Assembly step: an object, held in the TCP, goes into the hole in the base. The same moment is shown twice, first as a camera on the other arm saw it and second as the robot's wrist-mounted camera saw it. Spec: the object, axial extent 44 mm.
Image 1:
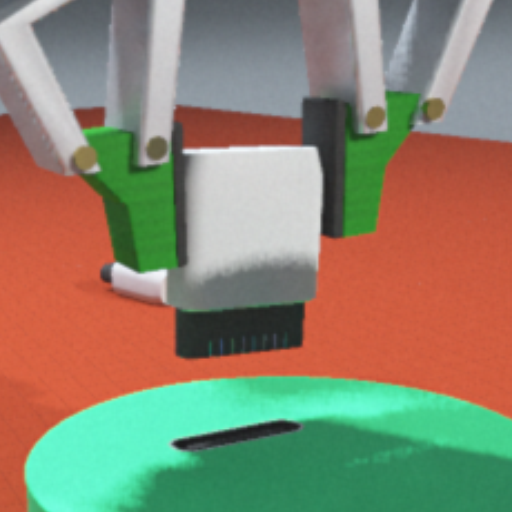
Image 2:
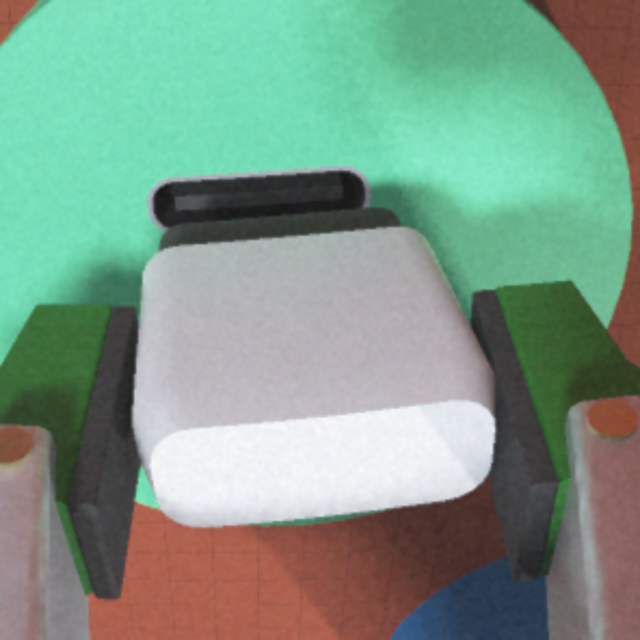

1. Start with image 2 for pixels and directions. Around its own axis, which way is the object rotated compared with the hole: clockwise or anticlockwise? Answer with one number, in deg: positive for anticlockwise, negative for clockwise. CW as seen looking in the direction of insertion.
-1
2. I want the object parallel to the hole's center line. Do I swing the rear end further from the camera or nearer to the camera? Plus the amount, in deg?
2° further
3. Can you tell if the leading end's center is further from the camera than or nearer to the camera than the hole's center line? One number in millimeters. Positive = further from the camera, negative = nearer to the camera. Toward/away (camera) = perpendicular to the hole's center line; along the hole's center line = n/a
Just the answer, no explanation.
-4
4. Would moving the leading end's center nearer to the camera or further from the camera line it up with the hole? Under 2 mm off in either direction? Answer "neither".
Further
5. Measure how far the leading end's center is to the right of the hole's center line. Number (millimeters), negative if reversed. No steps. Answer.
3
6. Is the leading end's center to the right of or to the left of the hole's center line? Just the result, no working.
Right
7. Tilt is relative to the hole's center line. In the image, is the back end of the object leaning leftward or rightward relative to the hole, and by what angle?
Rightward, 3°
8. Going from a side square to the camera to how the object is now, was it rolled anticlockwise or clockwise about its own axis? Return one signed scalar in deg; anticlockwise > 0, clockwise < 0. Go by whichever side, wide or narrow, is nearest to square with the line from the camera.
-7
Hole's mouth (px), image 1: (236, 435)
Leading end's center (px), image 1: (239, 350)
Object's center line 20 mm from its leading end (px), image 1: (242, 261)
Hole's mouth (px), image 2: (258, 200)
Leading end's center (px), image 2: (281, 241)
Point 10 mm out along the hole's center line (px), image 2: (260, 234)
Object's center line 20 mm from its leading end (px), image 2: (297, 326)
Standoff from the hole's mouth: 19 mm
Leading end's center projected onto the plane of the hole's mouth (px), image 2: (275, 176)
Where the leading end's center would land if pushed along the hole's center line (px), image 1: (238, 428)
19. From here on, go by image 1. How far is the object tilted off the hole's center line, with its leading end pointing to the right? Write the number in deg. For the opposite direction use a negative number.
-1
